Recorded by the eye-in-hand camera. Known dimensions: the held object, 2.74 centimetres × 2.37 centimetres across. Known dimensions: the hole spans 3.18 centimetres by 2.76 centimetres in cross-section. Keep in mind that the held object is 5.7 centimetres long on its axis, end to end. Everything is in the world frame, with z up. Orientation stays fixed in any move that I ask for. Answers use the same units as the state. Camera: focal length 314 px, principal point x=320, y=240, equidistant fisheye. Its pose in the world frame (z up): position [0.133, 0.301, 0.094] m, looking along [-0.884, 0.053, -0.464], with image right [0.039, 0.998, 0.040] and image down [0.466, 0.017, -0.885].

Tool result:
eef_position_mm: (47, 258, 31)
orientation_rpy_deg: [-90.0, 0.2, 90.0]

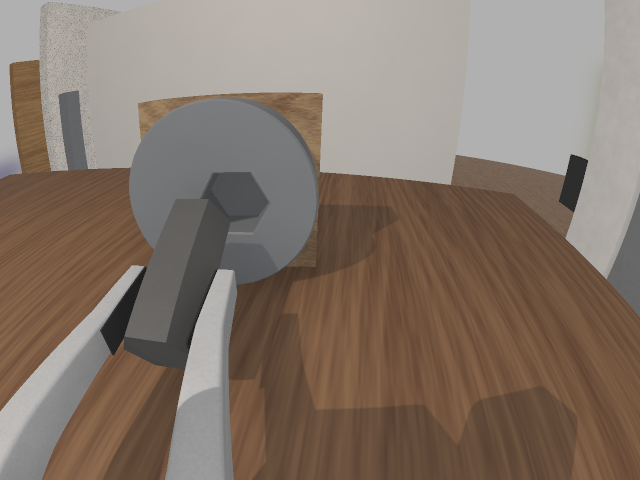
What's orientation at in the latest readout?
[-90.0, 0.2, 90.0]
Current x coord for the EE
47 mm
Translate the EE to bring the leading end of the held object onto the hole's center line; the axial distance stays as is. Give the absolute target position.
(47, 270, 33)
